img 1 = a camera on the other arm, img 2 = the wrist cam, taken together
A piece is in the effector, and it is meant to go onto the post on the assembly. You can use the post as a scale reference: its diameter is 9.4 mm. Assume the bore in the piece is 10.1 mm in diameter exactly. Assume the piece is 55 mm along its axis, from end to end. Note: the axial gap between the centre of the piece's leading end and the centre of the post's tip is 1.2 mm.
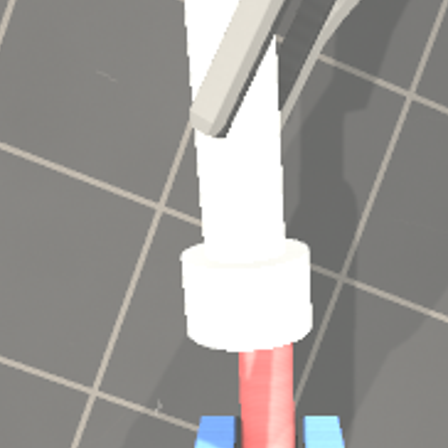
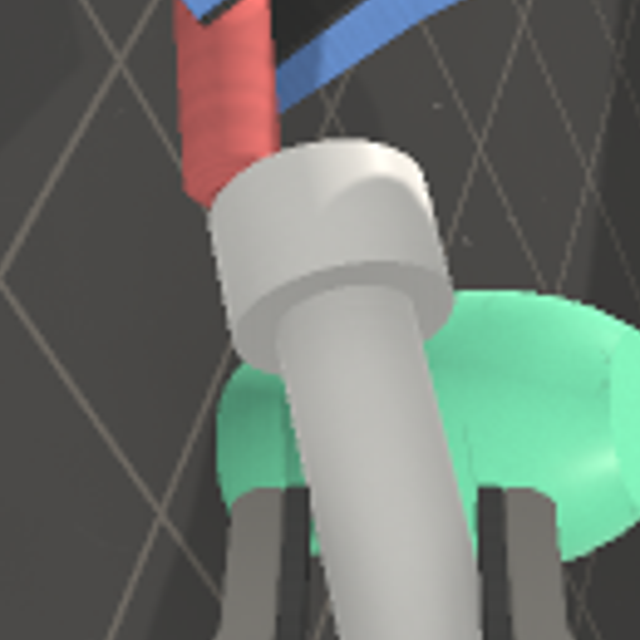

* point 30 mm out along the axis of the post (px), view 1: (258, 145)
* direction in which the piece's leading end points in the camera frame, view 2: [-0.21, -0.91, 0.36]

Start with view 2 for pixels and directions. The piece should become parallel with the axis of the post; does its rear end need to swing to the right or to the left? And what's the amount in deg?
left, 6.2°

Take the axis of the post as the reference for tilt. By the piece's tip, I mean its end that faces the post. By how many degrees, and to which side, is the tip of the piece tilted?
6.2° to the left
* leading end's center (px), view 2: (316, 202)

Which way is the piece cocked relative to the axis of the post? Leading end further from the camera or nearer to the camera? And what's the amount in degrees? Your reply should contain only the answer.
further, 1.0°
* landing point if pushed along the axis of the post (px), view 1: (250, 336)
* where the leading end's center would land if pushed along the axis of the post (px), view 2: (315, 191)
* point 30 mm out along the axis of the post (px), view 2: (258, 496)
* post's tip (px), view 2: (235, 199)
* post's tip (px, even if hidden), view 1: (264, 326)

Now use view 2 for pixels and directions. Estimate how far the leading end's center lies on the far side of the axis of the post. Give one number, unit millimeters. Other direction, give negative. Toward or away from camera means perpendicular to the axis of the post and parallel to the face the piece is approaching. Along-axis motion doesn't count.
-0.2
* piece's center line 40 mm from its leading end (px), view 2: (408, 600)

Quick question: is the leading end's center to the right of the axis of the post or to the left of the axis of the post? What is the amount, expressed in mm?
right, 7.5 mm

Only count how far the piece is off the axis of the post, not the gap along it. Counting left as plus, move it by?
7.5 mm
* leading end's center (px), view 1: (249, 329)
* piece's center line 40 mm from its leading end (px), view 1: (233, 70)

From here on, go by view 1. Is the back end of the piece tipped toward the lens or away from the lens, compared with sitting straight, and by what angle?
Toward the lens, 6.2°

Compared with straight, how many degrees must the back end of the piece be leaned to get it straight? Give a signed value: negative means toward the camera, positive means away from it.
+6.2°
